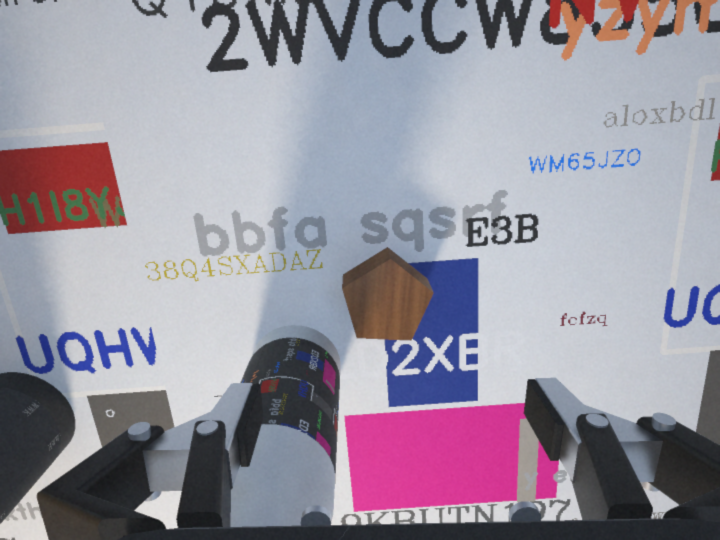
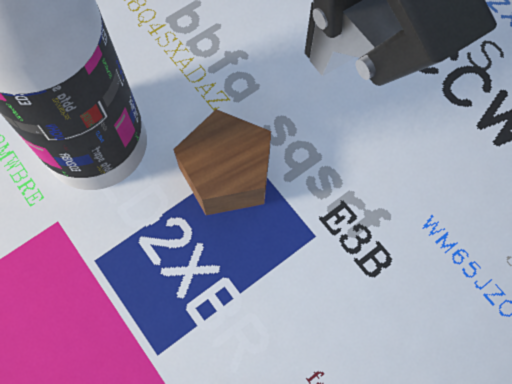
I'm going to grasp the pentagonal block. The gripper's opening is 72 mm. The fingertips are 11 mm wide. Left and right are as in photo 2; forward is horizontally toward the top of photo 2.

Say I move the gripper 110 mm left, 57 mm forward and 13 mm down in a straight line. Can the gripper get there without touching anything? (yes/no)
no
